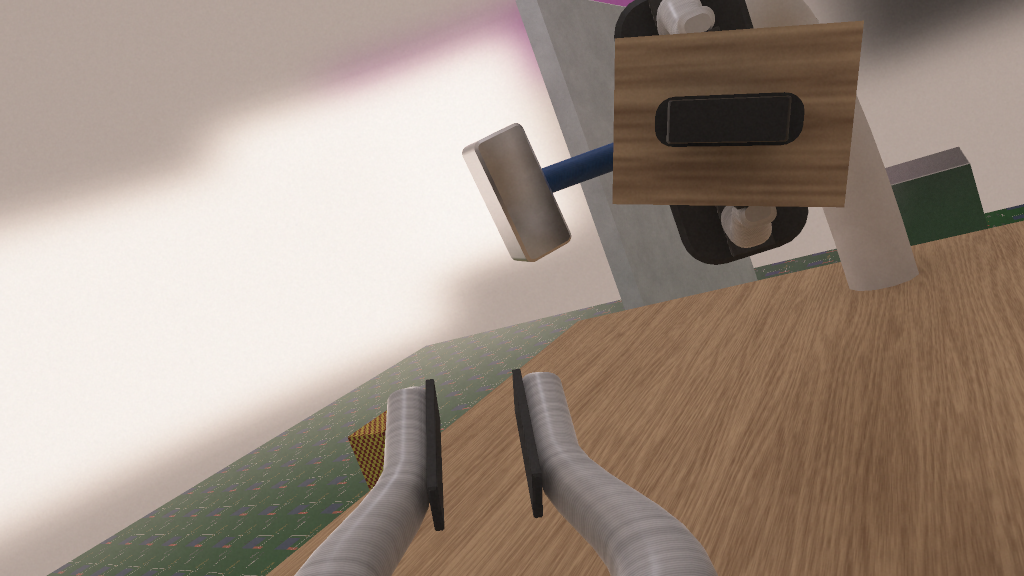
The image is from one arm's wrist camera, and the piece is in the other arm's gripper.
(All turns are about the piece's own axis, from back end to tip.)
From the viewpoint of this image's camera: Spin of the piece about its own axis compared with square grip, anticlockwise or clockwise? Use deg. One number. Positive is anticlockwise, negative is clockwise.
-20
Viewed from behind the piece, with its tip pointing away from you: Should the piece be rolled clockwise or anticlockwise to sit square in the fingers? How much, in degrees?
Clockwise, 20 degrees
